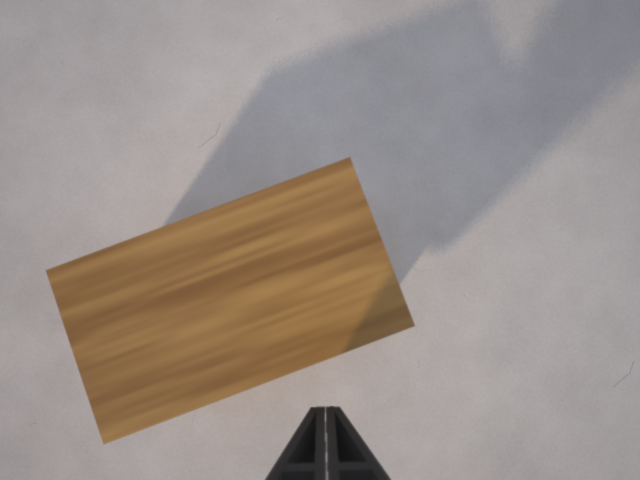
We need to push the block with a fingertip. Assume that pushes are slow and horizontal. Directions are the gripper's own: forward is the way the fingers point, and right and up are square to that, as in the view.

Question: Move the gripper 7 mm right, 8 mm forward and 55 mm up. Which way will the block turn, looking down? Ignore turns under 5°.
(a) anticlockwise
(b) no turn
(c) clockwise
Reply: a
